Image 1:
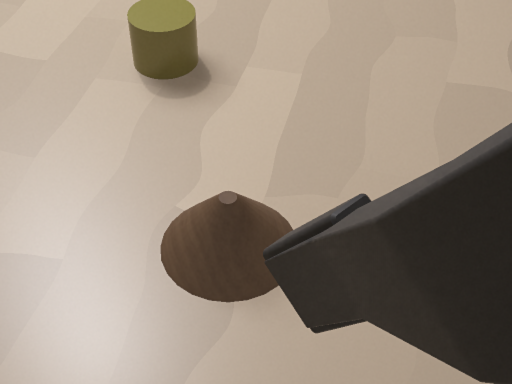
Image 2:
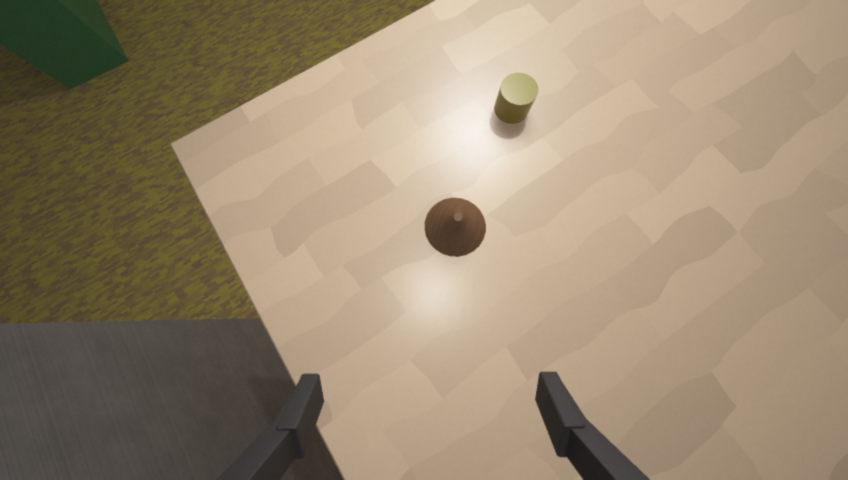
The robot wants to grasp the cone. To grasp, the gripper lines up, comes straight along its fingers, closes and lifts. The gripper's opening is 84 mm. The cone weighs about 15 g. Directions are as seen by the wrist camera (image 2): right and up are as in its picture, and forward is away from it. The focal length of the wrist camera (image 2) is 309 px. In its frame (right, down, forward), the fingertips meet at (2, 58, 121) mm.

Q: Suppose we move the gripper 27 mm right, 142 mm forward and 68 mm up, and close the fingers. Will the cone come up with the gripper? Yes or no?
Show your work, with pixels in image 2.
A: Open fingertips: (409, 228) and (507, 227)
Their height above the table: 12 mm
Way in: clear.
The fingers overlap it by 11 mm from their tips.
They meet a corner or a slope.
That's too steep for friction to hold.
Answer: No

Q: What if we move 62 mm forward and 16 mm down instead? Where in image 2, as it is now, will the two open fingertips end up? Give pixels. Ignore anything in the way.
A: (356, 364) and (498, 363)

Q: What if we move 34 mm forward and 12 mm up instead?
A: (344, 331) and (511, 330)

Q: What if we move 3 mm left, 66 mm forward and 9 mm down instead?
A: (352, 350) and (490, 349)

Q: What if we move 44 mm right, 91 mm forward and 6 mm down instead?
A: (430, 332) and (552, 331)
